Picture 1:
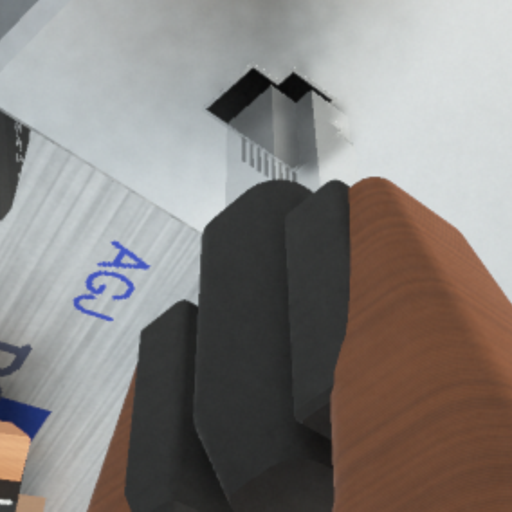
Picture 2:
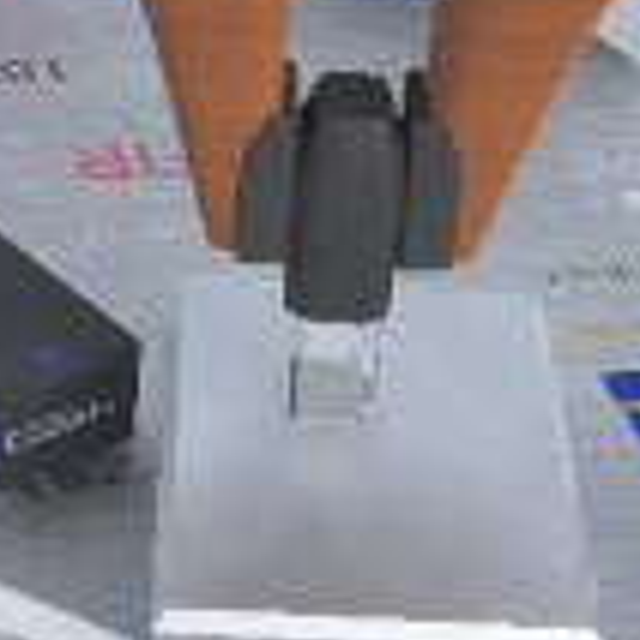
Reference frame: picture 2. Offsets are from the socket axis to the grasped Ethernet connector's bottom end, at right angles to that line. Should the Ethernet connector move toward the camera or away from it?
away
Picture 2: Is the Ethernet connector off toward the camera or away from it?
toward
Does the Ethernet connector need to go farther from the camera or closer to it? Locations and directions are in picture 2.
Farther from the camera, by 2 mm.
